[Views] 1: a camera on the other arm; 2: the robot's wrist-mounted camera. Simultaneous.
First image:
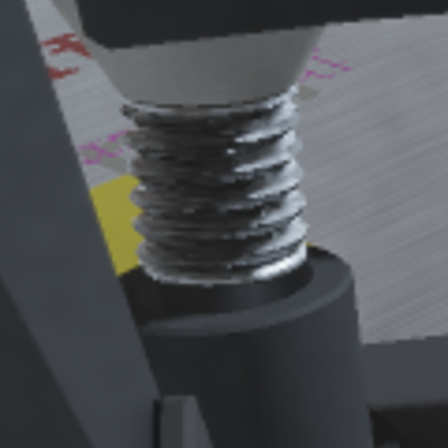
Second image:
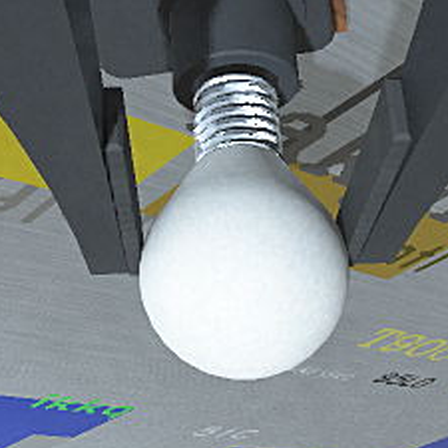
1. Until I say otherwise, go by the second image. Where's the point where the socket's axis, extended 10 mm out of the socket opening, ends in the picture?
(240, 150)
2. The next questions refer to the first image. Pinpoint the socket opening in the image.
(224, 282)
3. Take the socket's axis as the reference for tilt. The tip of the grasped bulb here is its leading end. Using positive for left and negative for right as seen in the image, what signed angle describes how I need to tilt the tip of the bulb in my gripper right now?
-4°
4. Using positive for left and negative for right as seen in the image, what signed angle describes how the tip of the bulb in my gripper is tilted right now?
4°
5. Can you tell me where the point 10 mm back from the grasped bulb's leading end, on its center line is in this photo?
(210, 112)
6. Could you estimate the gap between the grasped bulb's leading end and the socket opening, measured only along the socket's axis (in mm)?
1.4 mm
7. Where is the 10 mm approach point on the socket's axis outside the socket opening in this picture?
(201, 136)
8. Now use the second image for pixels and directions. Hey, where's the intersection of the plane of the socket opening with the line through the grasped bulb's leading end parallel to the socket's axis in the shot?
(234, 88)
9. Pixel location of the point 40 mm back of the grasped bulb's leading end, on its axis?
(248, 368)
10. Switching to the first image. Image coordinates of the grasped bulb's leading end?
(223, 260)
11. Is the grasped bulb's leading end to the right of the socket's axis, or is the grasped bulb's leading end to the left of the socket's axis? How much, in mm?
Right, 0.2 mm
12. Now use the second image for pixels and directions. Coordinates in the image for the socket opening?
(236, 88)
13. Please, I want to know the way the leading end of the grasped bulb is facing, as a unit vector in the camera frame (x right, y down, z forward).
[0.00, -0.91, 0.42]
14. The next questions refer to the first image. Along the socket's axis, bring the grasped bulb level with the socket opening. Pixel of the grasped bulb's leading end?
(226, 281)
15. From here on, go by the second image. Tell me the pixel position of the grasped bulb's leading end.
(235, 97)
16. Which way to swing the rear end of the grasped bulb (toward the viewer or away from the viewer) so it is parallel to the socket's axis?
Away
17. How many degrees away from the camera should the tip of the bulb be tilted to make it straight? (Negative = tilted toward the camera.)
-4°
